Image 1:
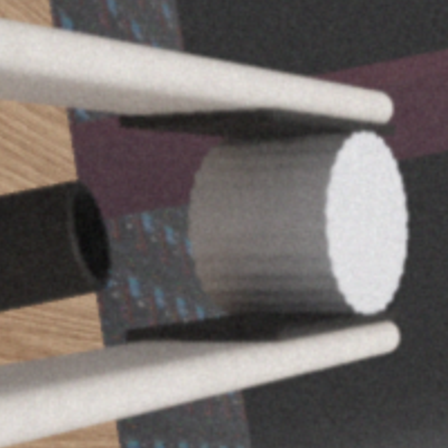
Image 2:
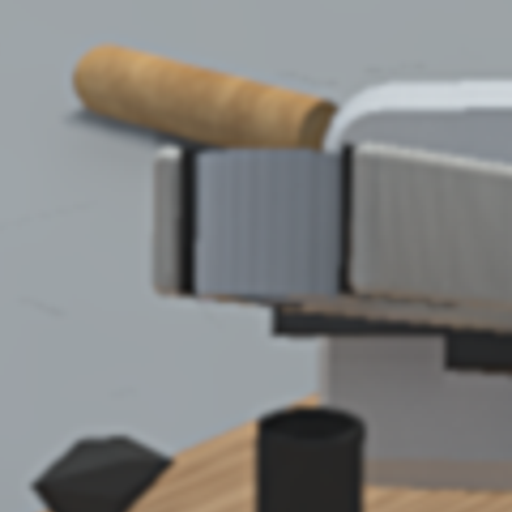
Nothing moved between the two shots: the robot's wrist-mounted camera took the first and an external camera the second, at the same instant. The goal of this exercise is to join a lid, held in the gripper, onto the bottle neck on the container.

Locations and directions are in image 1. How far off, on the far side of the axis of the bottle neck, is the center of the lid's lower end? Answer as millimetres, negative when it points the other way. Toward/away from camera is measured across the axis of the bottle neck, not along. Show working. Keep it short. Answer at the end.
Image 1: leading end at x=238, y=226, bottle neck at x=91, y=235
Image 2: leading end at x=285, y=298, bottle neck at x=310, y=423
Let g be the gap along the axis, d the offset away from image 1's camera, and s the offset downward in image 1
s ≈ 2.1 mm
In image 1 it looks 14.1 mm out along the axis: 0.96 g + 0.29 d = 14.1
In image 2 it looks 12.9 mm out along the axis: 0.94 g - 0.32 d + 0.15 s = 12.9
Solving: g = 14.1 mm, d = 2.0 mm
Final answer: 2.0
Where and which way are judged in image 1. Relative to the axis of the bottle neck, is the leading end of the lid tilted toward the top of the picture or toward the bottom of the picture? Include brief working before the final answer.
Leading end at x=238, y=226
10 mm back along its center line: x=326, y=224
If it were straight, that would be at x=334, y=206
The difference has a component of 15.0 px toward the bottom of the picture
At about 9.82 px/mm, that's 15.0 / 9.82 = 1.5 mm
Its back end leans asin(1.5 / 10) = 9° that way, so its leading end points toward the top of the picture
Final answer: up
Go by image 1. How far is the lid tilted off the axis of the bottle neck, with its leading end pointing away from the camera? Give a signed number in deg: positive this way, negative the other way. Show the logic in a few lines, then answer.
If it were straight, the lid would be seen about 79° from end-on
It's seen about 59° from end-on
Its back end leans 79 - 59 = 20° nearer to the camera, so its leading end points further from the camera
Final answer: 20
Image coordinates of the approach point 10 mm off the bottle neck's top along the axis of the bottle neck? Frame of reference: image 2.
x=311, y=333
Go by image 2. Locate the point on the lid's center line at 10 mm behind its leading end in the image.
x=287, y=202
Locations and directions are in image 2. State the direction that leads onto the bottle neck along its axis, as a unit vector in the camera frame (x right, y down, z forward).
[-0.04, 0.95, 0.32]
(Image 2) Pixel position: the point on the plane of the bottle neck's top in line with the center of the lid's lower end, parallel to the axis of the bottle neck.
x=284, y=426
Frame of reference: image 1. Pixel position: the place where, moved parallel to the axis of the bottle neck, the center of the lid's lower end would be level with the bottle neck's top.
x=102, y=254
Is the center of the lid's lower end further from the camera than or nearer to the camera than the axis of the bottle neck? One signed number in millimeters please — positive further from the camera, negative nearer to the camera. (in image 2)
-0.9
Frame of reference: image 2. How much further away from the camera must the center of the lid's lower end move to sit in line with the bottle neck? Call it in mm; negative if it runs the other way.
0.9
